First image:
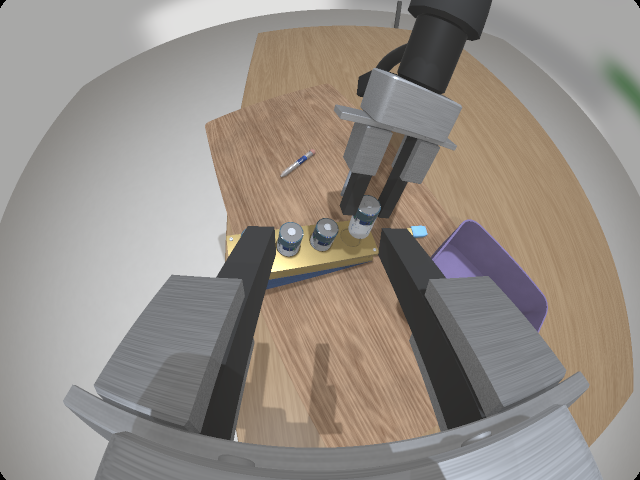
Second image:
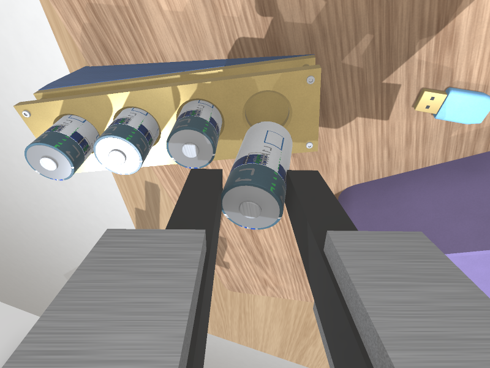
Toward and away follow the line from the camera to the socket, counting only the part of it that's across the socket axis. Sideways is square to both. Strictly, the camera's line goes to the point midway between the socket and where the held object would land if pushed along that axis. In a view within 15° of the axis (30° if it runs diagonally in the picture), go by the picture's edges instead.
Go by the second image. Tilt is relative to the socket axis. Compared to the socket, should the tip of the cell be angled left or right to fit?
Left.
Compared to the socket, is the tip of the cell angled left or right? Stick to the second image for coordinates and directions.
Right.
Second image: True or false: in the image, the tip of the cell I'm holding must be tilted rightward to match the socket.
False
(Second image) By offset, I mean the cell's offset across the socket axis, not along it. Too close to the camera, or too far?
Too far.
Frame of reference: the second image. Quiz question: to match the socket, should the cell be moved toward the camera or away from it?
Toward it
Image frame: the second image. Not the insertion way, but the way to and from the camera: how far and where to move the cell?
4.3 mm closer to the camera
